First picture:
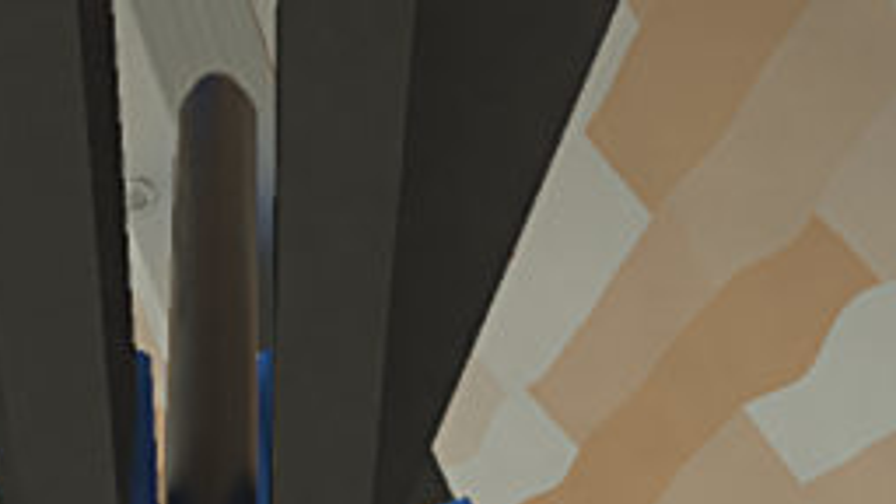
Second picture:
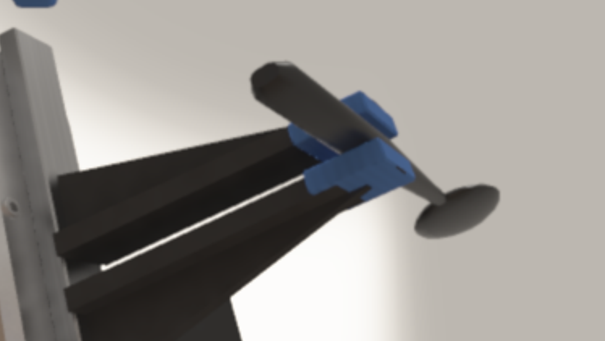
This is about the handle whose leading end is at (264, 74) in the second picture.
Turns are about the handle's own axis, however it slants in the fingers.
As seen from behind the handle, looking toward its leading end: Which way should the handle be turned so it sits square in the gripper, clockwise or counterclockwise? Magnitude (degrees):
7° counterclockwise
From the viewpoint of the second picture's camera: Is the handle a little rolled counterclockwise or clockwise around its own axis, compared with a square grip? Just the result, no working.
counterclockwise
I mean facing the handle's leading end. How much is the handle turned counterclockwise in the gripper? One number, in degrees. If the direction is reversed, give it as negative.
7
